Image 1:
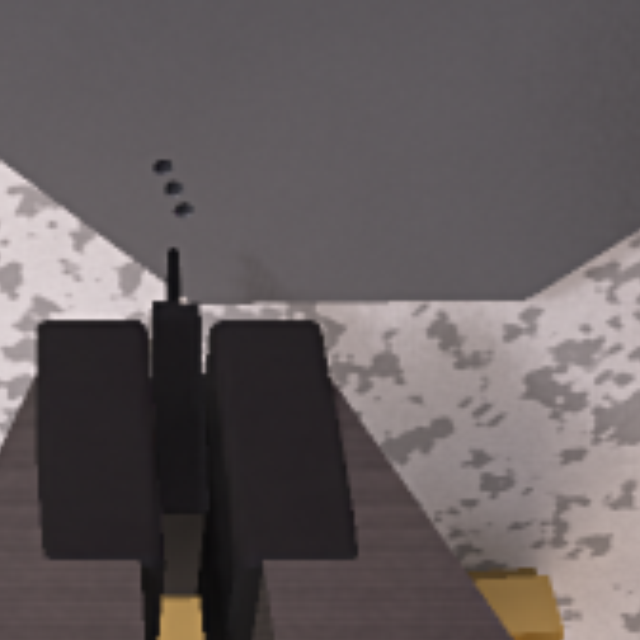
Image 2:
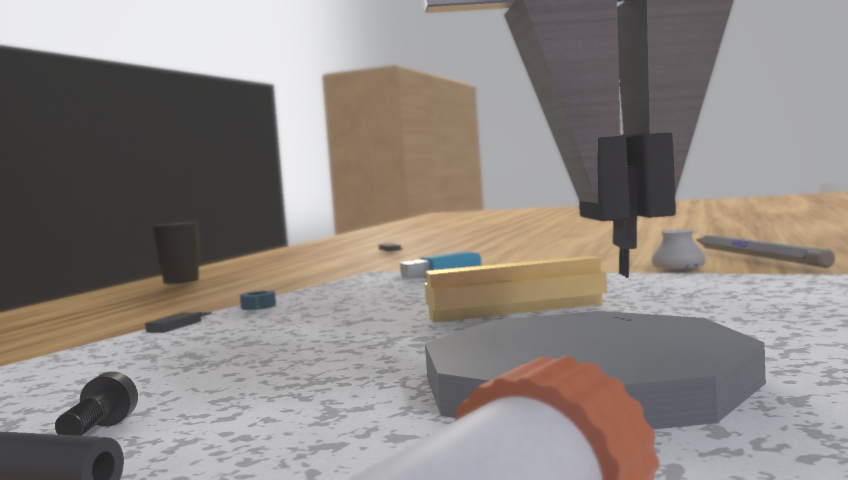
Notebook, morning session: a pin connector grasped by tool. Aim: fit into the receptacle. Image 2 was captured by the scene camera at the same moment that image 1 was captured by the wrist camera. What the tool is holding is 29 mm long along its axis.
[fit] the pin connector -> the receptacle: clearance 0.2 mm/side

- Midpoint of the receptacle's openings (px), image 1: [173, 189]
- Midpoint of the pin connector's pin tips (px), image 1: [171, 278]
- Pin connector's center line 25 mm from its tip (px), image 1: [176, 515]
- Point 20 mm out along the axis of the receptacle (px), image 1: [190, 359]
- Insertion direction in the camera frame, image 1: [0.00, -0.68, 0.73]
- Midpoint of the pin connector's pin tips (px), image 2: [623, 275]
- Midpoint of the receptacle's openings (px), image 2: [622, 318]
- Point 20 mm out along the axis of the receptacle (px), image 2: [618, 243]
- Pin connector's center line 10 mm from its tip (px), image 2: [624, 237]
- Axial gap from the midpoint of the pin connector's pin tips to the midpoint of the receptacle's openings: 11 mm
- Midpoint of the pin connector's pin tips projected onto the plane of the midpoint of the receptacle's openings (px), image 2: [626, 318]
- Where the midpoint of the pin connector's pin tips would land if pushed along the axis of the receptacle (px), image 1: [162, 186]

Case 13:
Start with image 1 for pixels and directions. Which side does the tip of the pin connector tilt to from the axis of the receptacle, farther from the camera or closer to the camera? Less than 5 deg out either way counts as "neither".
neither

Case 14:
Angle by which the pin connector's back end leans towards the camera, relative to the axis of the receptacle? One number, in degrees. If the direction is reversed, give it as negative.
3

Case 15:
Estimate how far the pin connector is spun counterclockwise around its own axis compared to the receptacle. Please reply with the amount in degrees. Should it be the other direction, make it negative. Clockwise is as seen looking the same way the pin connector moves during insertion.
-24

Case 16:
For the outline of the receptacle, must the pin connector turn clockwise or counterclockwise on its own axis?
Counterclockwise

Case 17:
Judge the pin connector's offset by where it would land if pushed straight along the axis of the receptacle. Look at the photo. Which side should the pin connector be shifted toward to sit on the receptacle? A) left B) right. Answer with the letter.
B

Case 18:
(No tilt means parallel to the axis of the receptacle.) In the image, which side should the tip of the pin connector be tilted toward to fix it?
Left

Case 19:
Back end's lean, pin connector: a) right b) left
b

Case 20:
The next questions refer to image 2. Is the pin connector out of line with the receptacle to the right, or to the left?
right
